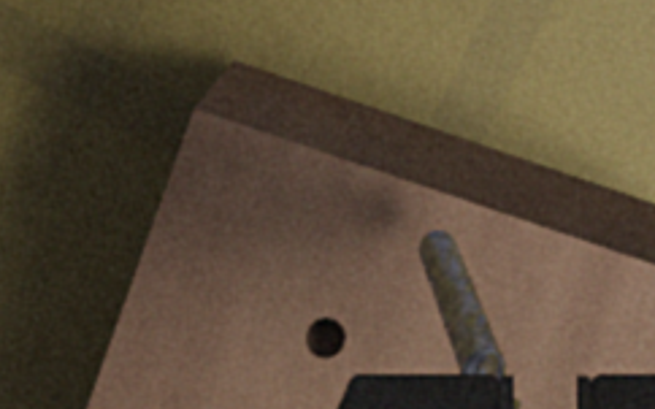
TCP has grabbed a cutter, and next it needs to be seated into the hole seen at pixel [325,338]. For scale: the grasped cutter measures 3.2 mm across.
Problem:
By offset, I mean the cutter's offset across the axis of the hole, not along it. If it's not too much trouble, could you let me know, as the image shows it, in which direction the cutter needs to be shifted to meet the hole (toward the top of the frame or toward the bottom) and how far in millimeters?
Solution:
Toward the bottom of the frame, 9 mm
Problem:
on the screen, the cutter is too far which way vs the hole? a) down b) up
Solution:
b
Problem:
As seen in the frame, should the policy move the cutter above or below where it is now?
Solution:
Below
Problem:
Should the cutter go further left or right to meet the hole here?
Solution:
left
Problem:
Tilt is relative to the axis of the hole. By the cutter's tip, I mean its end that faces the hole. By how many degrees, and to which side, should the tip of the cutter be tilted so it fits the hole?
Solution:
7° to the right
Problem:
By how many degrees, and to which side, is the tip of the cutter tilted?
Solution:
7° to the left
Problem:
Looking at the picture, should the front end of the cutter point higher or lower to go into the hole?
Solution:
lower
